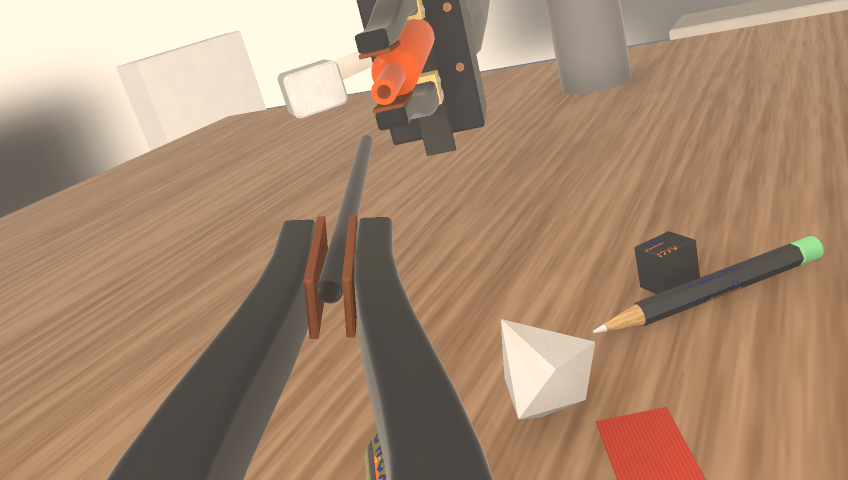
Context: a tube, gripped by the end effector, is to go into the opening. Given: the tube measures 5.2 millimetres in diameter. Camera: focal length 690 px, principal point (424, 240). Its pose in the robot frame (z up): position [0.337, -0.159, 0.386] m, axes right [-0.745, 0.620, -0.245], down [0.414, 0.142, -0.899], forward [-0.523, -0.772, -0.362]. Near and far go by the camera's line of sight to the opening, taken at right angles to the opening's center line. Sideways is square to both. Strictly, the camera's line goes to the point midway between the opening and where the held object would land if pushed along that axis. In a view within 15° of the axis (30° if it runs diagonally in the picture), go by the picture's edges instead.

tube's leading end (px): (366, 141)
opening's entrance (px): (383, 92)
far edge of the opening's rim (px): (380, 98)
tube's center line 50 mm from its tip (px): (357, 179)
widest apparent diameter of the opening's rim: 15 px
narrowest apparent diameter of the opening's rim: 14 px
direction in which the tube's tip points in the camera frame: [-0.02, -0.36, 0.93]
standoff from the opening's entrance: 22.9 mm
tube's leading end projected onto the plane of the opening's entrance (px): (375, 124)
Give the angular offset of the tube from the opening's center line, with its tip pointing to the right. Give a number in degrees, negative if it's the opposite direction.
-3.1
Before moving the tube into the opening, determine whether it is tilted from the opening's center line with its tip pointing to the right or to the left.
left
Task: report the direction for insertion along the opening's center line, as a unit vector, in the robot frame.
[-0.72, -0.70, 0.05]
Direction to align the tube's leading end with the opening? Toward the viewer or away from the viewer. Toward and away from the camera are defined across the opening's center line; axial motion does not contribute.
toward
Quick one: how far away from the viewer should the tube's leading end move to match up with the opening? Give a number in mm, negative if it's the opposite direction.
-13.3
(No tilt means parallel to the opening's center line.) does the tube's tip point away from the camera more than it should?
yes
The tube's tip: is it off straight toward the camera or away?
Away, by 7.5°.
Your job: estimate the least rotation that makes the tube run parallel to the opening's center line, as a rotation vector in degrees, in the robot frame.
[-2, 2, -7]
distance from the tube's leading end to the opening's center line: 13.6 mm
